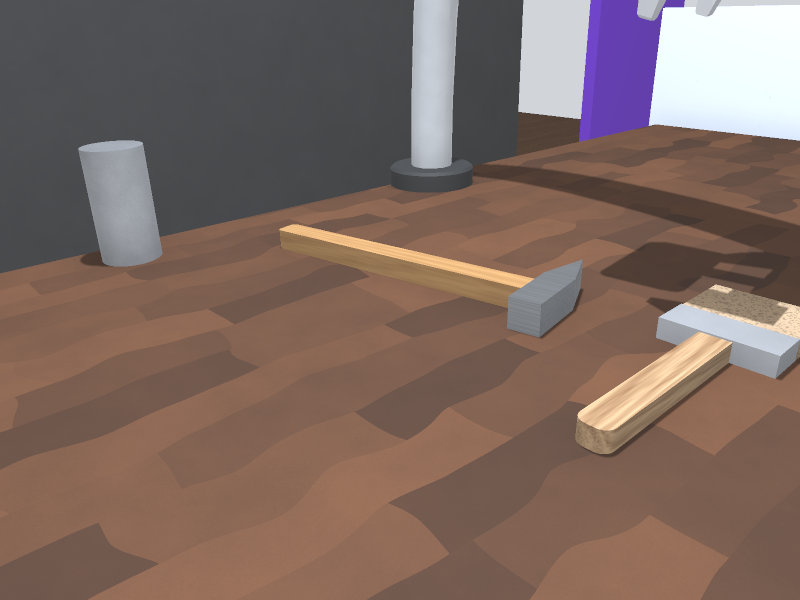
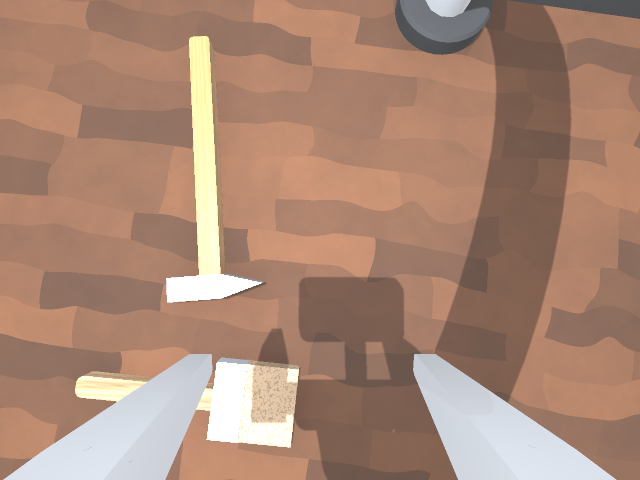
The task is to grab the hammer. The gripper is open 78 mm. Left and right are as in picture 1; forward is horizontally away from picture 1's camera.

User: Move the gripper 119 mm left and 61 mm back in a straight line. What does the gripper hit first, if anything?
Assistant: Nothing
